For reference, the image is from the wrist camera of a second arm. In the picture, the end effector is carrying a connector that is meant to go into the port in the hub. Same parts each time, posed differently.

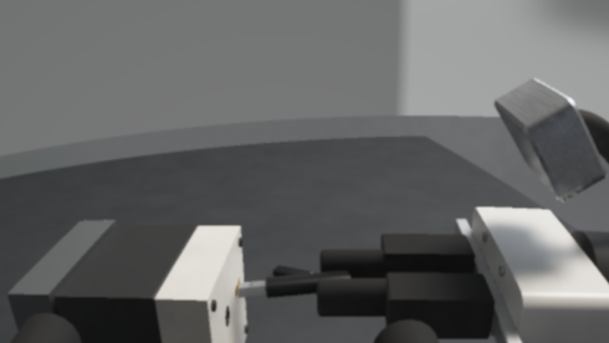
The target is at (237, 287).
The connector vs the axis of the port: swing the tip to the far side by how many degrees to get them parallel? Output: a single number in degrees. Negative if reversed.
+5.6

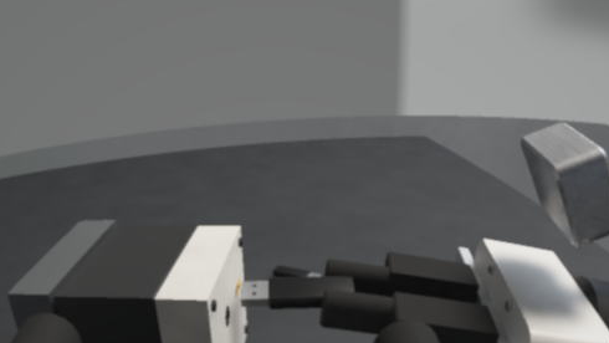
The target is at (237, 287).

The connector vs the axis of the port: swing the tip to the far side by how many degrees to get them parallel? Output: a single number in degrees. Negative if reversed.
+4.5

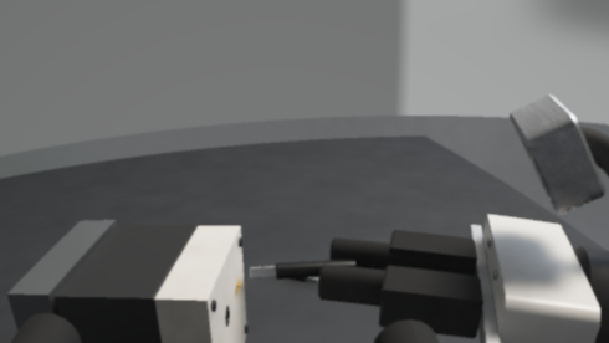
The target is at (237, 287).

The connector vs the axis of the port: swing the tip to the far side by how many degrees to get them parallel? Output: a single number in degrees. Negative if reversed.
+7.9

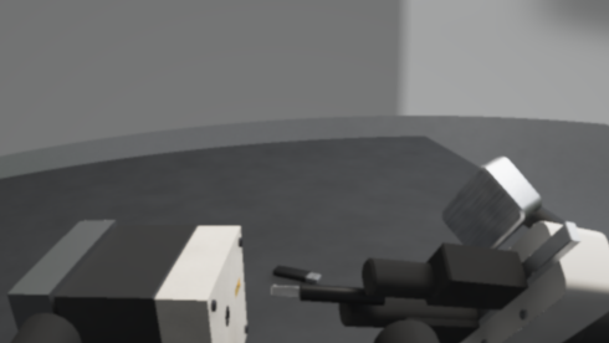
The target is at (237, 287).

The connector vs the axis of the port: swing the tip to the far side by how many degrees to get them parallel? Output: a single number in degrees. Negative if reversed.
+2.8

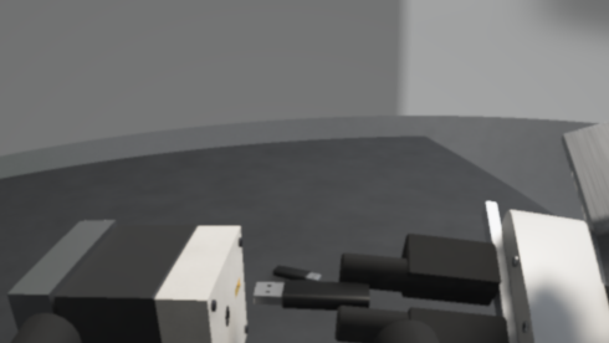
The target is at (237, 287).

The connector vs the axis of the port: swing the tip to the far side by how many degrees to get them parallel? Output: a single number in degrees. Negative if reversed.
+0.3
